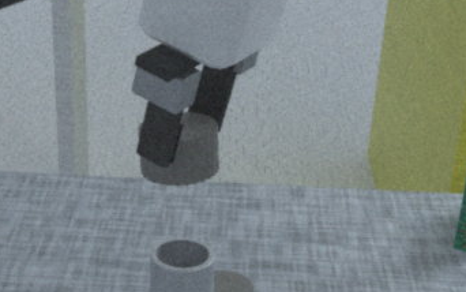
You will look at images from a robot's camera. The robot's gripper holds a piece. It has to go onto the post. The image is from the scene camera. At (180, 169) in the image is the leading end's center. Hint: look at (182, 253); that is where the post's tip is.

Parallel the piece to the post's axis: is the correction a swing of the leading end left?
Yes
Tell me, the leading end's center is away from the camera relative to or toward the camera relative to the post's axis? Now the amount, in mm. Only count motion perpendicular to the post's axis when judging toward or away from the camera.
1 mm away
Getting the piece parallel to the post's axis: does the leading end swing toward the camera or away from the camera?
Away
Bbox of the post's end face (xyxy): [151, 237, 213, 270]
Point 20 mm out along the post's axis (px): (183, 225)
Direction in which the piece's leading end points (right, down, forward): [0.07, 0.89, 0.45]
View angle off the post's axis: 58.4°
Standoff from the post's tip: 56 mm
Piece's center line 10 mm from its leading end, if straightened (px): (180, 153)
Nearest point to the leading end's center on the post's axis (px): (184, 170)
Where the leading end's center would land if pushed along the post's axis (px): (177, 252)
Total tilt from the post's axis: 4.8°
